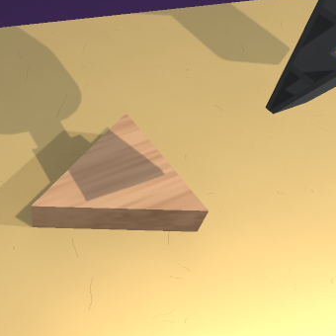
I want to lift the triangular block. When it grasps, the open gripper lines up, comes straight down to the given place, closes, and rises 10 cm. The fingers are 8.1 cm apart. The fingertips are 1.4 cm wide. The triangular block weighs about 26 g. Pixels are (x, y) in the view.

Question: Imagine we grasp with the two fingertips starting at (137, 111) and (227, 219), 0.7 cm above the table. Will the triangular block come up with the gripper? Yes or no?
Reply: No
